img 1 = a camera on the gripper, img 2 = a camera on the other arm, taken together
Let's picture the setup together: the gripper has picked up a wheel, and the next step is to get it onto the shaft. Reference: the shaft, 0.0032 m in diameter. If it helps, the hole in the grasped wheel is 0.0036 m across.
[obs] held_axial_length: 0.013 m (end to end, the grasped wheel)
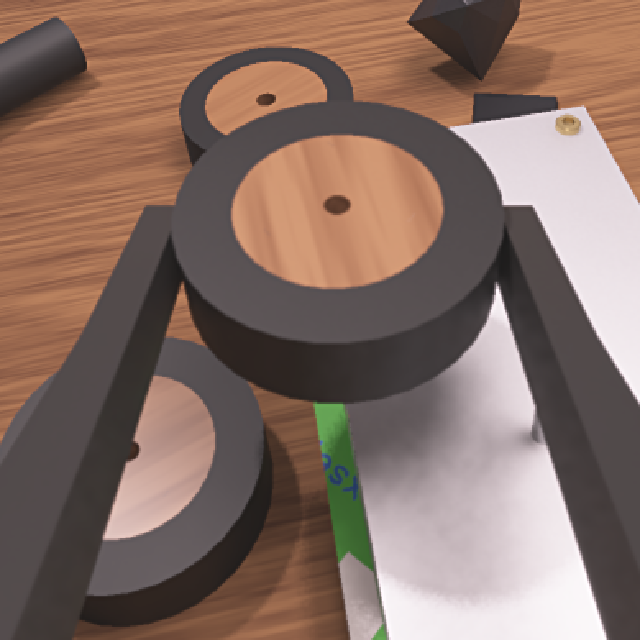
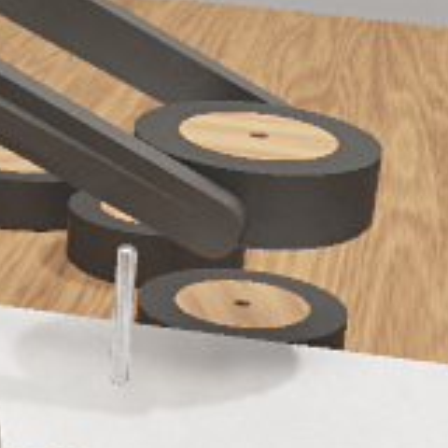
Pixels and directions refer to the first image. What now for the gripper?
Shift the wheel 29.2 mm to the right and 9.5 mm nearer to the camera. Then guide it straight on.
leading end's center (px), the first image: (340, 270)
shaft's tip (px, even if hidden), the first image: (557, 344)
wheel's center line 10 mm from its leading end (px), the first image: (338, 222)
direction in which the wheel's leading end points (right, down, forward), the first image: [0.04, 0.75, 0.66]
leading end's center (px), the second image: (250, 208)
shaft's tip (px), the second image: (127, 247)
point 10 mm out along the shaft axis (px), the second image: (131, 188)
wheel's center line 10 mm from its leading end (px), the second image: (256, 153)
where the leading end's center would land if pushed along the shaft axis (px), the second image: (249, 216)
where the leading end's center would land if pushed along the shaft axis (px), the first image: (341, 277)
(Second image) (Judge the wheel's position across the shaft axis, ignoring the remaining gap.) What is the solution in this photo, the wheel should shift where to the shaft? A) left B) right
A
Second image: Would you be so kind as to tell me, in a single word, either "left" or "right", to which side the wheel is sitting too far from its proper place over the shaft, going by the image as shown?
right
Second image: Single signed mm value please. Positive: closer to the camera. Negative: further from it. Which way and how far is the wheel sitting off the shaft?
-23.2
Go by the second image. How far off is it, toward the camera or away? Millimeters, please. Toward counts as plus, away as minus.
-23.2 mm
